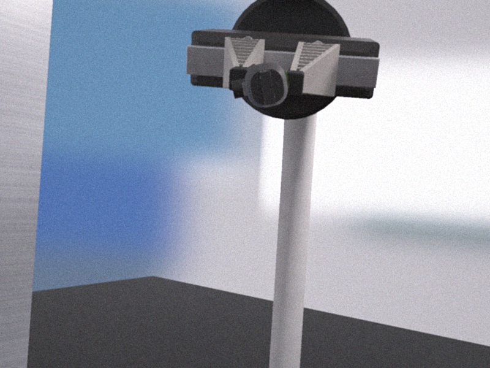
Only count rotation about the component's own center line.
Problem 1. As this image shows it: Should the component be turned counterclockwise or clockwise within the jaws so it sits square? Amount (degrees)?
Clockwise, 15°
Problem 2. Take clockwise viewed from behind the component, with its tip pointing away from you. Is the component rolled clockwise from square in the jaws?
Yes
